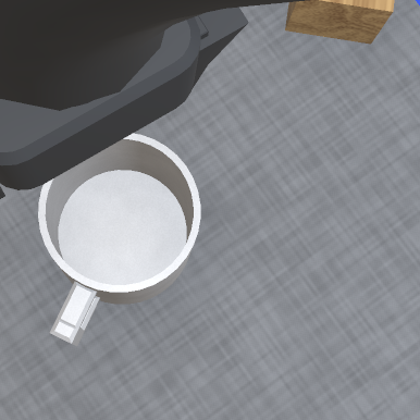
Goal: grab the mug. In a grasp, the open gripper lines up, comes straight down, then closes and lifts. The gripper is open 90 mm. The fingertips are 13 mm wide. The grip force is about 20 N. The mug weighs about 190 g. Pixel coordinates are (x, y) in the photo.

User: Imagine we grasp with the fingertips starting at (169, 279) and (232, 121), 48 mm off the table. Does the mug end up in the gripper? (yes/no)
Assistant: no
